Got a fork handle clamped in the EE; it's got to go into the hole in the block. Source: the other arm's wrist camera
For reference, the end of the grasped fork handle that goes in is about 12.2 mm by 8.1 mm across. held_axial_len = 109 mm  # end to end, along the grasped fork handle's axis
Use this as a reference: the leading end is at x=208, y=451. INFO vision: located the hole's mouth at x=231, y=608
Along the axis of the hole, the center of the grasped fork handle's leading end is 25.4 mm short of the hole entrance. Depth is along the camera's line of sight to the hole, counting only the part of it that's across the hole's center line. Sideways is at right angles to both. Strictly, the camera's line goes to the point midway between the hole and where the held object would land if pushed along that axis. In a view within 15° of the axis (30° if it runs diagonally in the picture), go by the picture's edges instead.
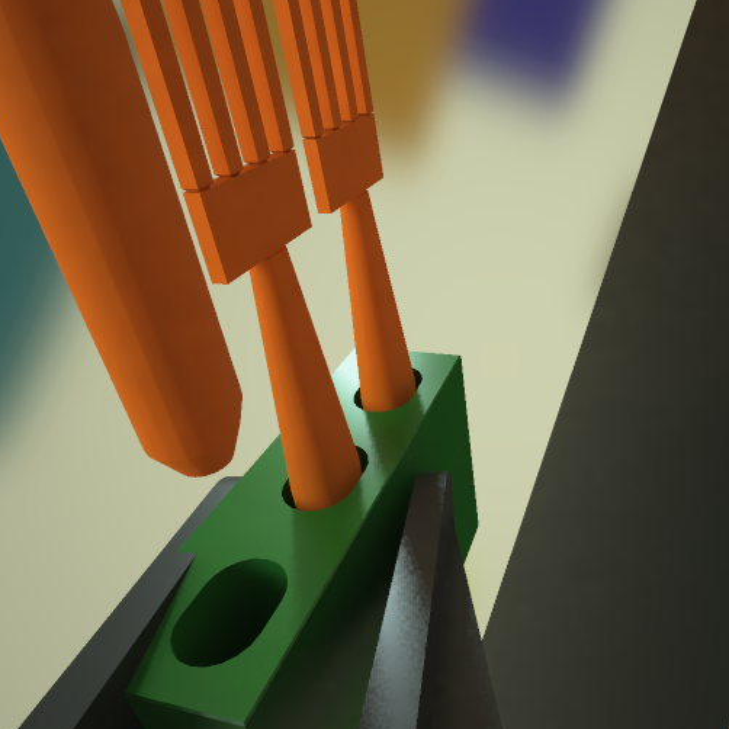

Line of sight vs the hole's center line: 44°
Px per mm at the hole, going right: 9.6
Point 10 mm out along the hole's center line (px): x=206, y=550
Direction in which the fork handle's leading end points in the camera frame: [0.04, 0.84, 0.54]
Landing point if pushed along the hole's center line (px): x=273, y=620
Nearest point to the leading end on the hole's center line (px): x=158, y=441

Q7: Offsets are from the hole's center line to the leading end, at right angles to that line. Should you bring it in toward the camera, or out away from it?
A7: Out away from it

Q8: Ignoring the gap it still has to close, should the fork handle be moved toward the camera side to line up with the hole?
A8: No

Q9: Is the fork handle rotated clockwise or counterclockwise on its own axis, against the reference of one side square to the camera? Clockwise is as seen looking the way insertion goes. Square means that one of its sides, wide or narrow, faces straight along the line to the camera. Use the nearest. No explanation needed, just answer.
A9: Clockwise

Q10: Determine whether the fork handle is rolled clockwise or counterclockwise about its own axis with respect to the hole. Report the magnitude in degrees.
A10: Counterclockwise, 31°

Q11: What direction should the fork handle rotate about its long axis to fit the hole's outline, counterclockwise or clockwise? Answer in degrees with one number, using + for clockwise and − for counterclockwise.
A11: 31

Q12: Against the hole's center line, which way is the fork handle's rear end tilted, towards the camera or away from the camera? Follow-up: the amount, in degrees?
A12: Towards, 1°
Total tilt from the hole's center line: 1°
